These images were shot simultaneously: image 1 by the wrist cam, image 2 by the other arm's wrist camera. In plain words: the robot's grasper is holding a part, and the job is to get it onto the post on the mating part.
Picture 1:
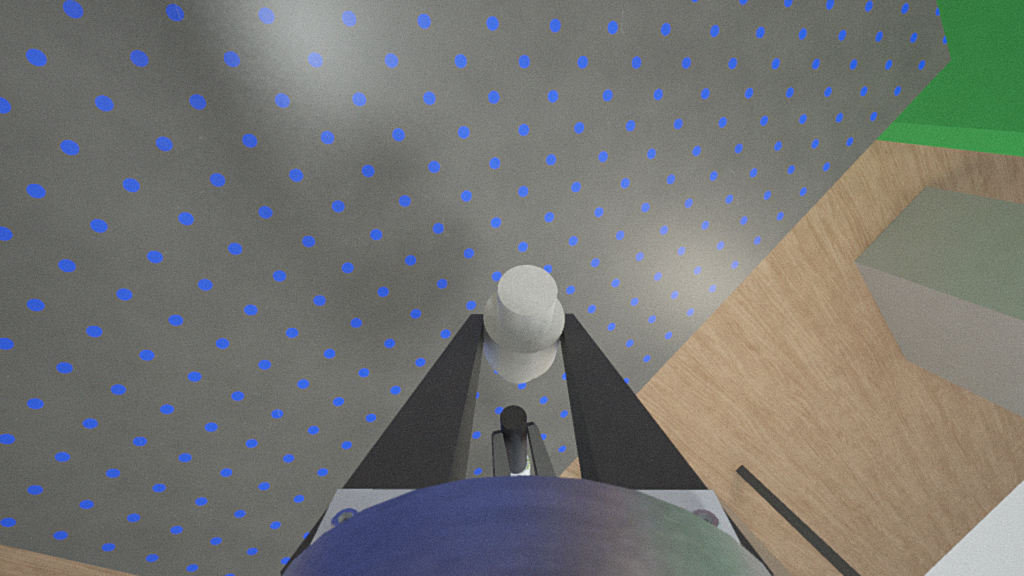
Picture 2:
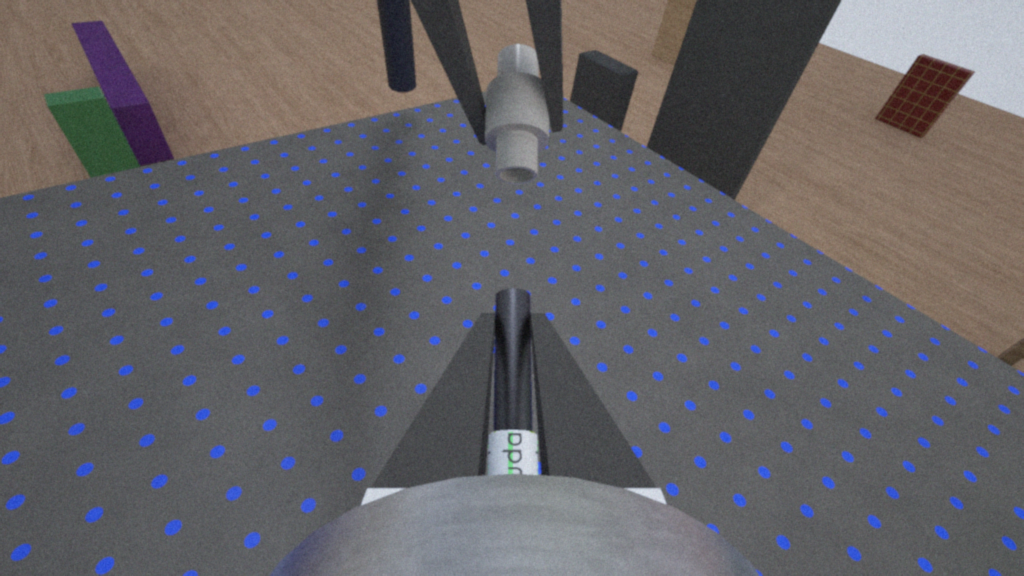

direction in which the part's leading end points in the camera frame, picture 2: [-0.01, 0.98, -0.21]
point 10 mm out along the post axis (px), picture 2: [512, 273]
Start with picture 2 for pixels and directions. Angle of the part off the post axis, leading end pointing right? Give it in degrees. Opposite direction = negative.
-1
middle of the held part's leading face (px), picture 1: [517, 363]
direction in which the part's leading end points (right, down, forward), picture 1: [-0.04, 0.54, 0.84]
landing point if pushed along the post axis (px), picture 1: [519, 426]
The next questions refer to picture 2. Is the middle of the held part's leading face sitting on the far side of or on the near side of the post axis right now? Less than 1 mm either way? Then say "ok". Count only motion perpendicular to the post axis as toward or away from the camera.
near side
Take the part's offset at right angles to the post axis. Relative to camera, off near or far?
Near
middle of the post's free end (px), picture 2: [512, 295]
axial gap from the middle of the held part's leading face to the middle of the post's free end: 55.9 mm
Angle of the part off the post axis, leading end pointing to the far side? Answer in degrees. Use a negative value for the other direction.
+13
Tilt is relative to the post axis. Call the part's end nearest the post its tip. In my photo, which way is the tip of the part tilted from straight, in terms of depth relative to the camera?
Away from the camera
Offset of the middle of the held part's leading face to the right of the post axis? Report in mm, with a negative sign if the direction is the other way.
+1.8
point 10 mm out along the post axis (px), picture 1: [512, 407]
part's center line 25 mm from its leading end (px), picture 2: [517, 125]
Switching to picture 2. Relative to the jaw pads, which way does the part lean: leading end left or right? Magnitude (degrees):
4° left
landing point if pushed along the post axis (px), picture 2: [517, 289]
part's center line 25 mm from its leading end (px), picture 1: [521, 337]
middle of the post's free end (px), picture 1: [513, 417]
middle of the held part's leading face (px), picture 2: [516, 175]
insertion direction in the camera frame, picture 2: [0.00, 0.91, -0.42]
